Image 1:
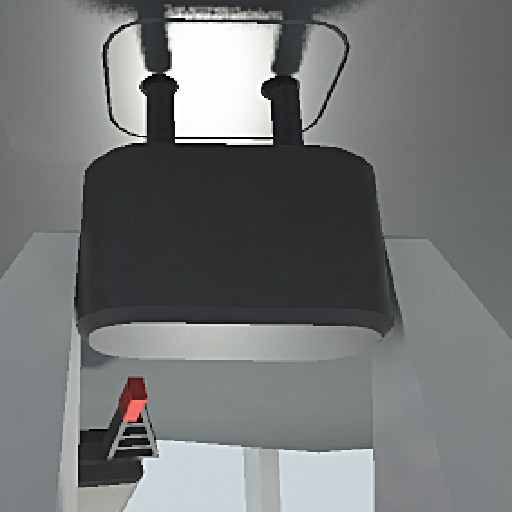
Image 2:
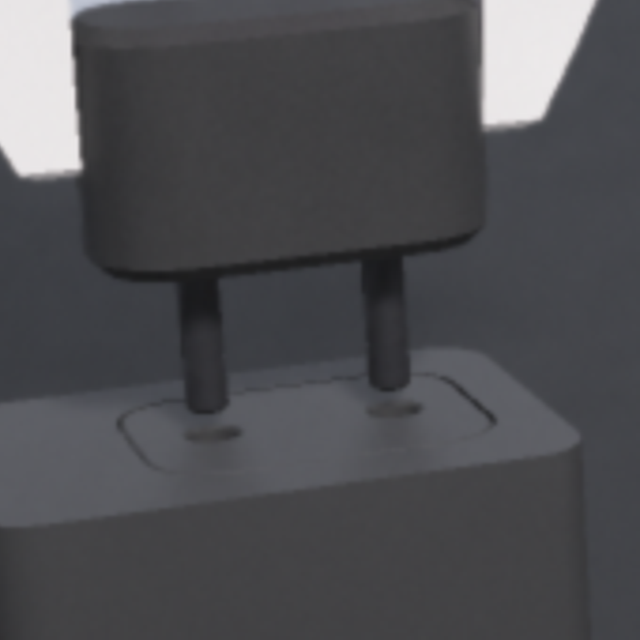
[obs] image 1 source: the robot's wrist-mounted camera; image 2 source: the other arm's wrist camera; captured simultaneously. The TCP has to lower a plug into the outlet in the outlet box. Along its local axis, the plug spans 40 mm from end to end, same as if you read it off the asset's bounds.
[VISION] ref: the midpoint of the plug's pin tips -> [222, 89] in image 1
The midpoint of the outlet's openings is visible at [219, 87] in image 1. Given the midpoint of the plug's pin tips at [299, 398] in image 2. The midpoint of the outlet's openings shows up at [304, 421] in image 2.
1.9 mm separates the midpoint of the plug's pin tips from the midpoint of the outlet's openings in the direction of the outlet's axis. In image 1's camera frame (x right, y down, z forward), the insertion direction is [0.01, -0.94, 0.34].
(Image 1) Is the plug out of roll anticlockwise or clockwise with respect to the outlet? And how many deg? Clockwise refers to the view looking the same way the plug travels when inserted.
1° clockwise
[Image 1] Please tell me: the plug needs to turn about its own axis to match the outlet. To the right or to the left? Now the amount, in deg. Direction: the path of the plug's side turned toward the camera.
1° left
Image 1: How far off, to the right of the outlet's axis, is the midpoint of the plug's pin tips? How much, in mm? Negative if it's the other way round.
0.4
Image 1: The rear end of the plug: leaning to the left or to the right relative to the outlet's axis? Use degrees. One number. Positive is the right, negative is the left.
0
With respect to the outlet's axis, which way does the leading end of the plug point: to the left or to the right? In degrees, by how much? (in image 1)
0°
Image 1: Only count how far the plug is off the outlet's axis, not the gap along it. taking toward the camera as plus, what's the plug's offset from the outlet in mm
+2.0 mm
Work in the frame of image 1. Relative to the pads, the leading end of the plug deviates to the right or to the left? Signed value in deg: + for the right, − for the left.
0
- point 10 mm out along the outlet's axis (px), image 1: [221, 142]
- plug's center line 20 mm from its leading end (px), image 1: [226, 206]
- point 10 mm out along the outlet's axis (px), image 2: [296, 325]
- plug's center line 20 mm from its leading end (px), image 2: [284, 204]
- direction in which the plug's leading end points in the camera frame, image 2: [0.05, 0.93, 0.36]
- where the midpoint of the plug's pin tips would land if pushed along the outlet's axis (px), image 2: [301, 416]
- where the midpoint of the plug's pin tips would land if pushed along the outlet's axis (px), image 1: [222, 79]
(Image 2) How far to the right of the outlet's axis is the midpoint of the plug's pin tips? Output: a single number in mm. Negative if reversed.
-0.3
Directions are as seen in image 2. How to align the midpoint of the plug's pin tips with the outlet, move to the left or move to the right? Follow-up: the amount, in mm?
0.3 mm right
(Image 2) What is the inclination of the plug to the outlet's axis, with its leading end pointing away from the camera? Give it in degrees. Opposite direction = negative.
0
